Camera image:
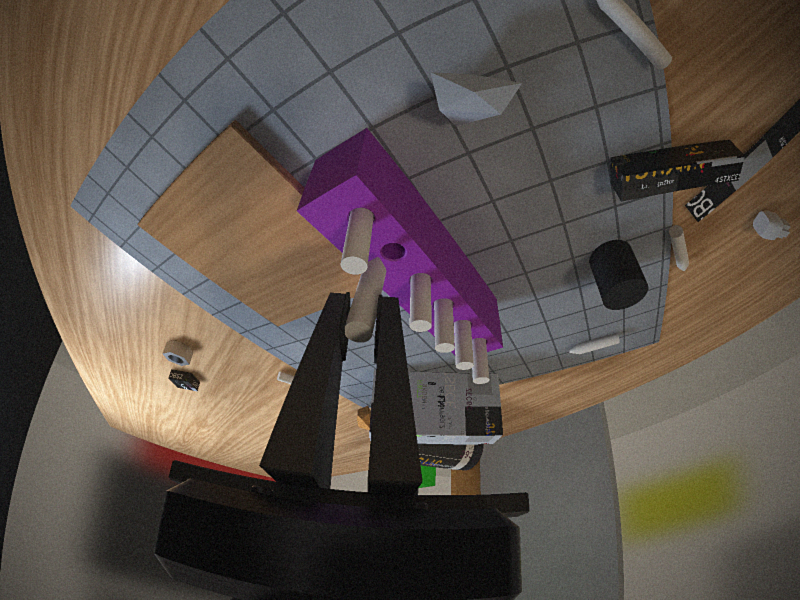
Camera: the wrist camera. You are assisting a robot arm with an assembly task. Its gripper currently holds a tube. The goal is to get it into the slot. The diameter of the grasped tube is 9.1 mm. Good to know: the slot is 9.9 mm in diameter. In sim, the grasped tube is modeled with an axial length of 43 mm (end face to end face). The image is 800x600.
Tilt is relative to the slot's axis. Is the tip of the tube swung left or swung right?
It's swung right.
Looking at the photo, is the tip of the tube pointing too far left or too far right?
It's pointing too far right.
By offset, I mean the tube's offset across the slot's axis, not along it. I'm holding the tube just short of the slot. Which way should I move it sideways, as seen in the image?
Right.
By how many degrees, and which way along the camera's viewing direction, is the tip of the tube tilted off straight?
16° away from the camera
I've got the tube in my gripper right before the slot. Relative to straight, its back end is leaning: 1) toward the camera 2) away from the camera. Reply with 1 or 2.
1
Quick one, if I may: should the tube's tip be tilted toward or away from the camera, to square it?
Toward
